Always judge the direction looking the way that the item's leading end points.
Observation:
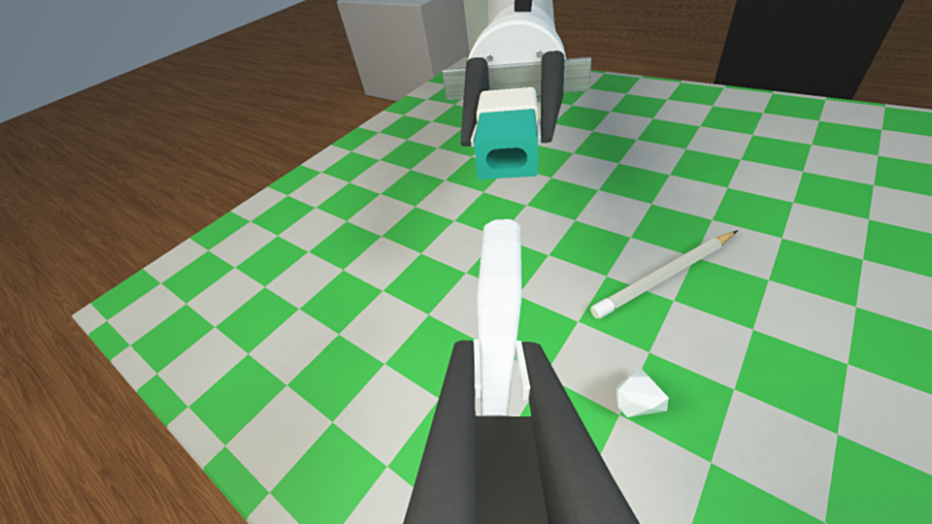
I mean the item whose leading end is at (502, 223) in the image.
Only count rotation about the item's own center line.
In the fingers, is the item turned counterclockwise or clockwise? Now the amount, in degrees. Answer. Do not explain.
Counterclockwise, 9 degrees
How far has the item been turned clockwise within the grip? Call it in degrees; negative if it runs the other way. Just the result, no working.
-9
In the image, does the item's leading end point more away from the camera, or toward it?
Away
